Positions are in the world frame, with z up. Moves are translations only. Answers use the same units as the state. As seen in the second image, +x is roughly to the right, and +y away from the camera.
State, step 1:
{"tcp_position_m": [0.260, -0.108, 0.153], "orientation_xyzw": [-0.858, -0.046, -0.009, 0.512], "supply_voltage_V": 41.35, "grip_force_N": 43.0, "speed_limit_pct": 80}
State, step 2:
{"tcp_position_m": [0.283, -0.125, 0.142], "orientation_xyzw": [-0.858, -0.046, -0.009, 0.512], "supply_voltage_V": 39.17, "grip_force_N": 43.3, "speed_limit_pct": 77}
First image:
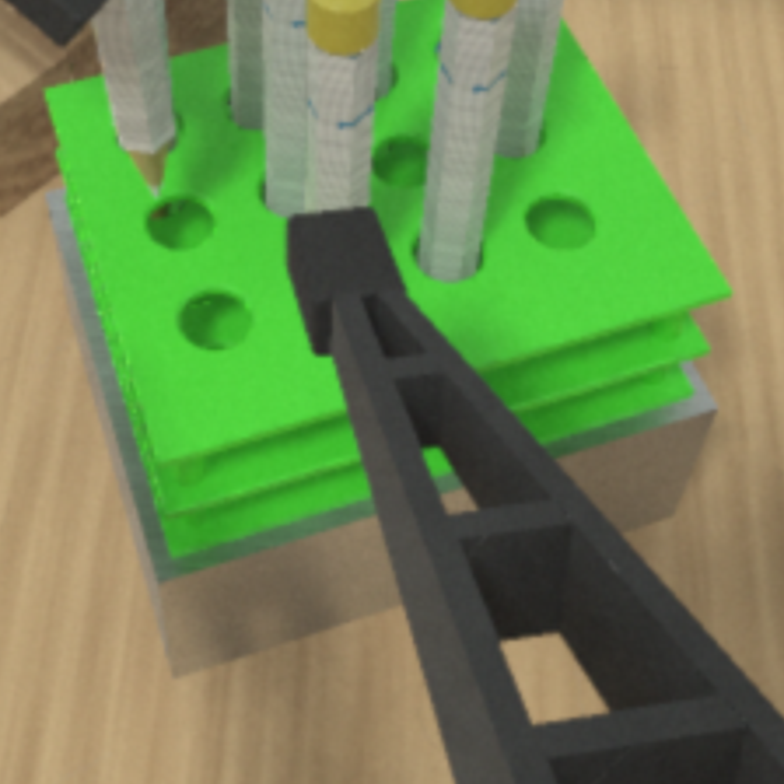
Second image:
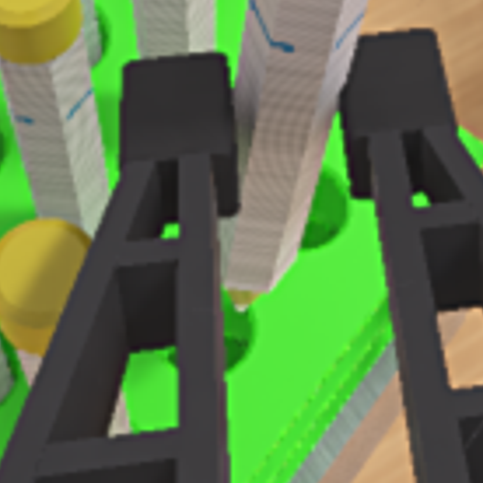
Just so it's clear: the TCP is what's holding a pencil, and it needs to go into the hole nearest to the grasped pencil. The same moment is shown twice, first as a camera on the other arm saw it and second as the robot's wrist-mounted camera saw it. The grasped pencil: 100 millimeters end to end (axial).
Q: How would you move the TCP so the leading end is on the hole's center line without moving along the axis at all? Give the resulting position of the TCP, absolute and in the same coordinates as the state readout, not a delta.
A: [0.279, -0.124, 0.142]
